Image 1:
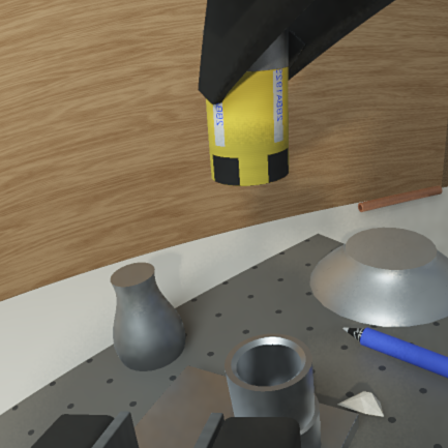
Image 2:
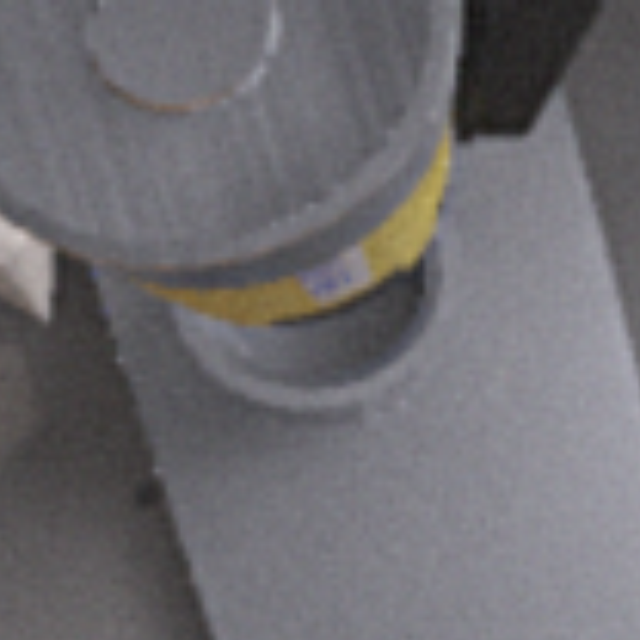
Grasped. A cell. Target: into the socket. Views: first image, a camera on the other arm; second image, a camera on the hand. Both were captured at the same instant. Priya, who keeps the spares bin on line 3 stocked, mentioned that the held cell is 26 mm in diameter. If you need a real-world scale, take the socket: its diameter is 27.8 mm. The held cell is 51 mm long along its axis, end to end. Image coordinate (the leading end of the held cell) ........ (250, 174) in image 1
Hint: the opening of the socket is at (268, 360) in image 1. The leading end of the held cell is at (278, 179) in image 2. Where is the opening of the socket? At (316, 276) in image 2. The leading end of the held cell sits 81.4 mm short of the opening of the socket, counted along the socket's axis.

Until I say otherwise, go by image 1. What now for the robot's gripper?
It's lined up and straight, so push it straight in.
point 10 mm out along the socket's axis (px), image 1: (265, 341)
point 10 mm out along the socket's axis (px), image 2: (313, 268)
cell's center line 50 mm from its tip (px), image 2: (184, 33)
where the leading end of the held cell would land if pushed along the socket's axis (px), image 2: (311, 274)
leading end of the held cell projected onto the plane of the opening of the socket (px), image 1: (269, 360)
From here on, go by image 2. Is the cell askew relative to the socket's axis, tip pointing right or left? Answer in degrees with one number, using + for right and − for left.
+2.2
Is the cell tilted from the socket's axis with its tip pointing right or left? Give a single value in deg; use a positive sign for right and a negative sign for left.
+2.2
